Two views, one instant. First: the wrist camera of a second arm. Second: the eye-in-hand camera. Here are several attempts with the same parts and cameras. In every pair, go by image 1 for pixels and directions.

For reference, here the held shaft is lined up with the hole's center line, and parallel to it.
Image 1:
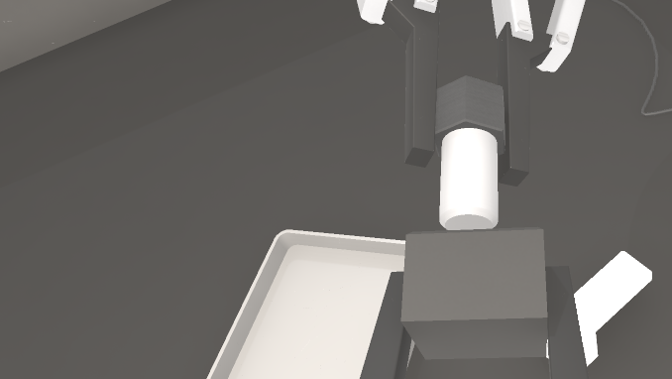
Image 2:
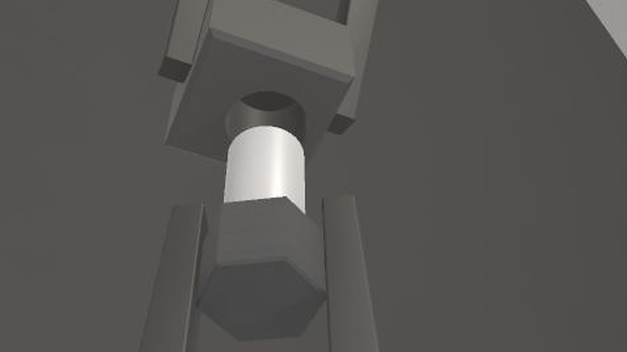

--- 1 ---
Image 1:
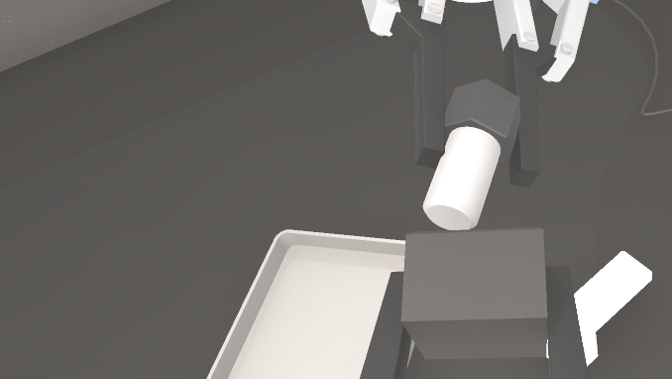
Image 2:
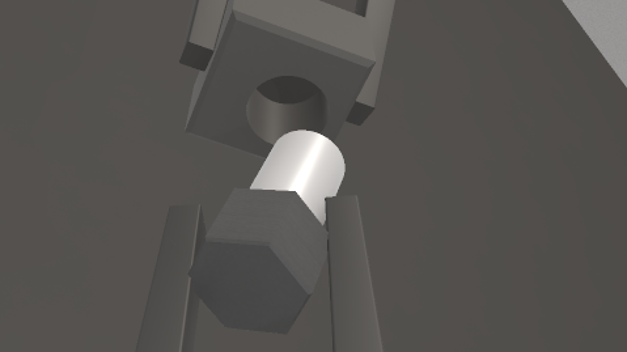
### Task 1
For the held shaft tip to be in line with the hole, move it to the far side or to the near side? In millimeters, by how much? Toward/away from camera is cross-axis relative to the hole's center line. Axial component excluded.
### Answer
near side, 2.6 mm
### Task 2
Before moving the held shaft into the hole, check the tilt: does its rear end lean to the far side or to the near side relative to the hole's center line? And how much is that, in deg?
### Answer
far side, 3°
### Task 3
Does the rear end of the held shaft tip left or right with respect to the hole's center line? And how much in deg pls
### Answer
right, 16°
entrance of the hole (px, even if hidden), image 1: [468, 258]
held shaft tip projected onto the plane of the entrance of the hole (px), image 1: [447, 261]
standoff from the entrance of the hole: 13.7 mm

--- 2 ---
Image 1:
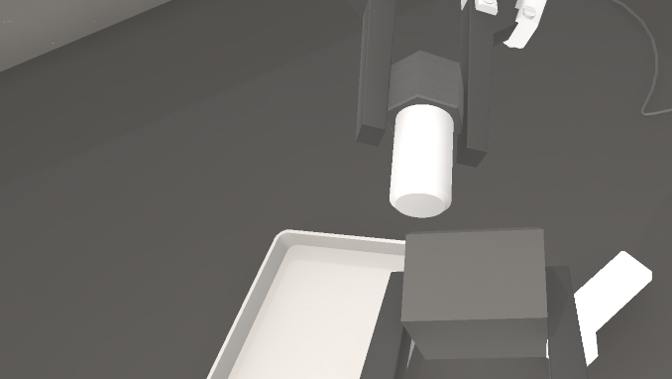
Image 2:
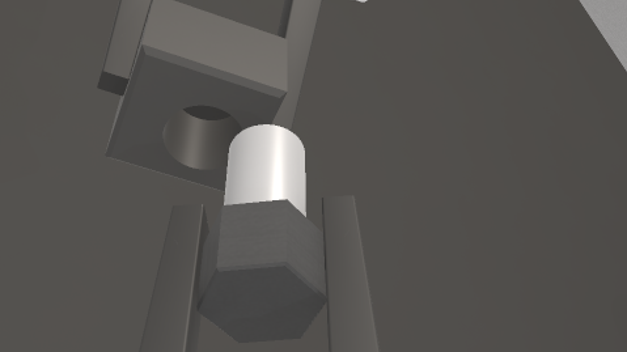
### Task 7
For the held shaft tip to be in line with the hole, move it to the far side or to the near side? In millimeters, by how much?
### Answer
far side, 8.9 mm
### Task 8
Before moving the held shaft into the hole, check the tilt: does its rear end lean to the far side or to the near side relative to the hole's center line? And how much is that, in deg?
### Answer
far side, 1°
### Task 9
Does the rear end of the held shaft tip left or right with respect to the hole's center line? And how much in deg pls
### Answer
0°
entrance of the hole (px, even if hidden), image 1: [468, 258]
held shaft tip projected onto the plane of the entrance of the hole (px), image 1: [418, 243]
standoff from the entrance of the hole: 11.2 mm

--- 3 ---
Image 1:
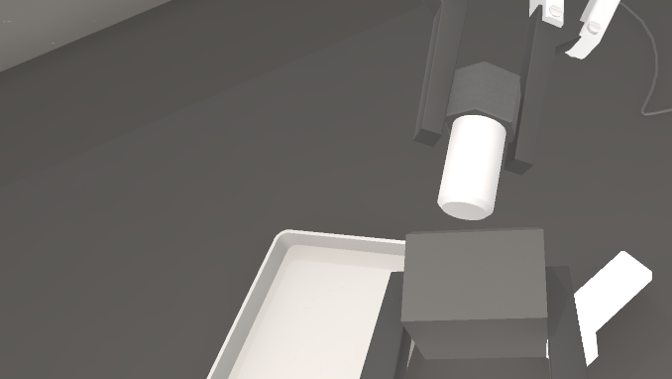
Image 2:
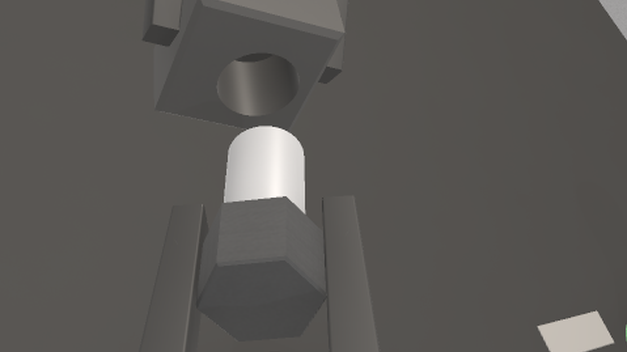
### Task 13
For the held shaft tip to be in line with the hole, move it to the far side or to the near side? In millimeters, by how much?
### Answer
near side, 4.5 mm
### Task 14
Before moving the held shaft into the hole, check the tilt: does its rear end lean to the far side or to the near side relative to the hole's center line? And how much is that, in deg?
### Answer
near side, 7°
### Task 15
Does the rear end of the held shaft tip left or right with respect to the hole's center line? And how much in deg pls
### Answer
right, 9°
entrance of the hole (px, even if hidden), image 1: [468, 258]
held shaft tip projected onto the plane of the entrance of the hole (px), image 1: [463, 264]
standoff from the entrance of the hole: 17.2 mm
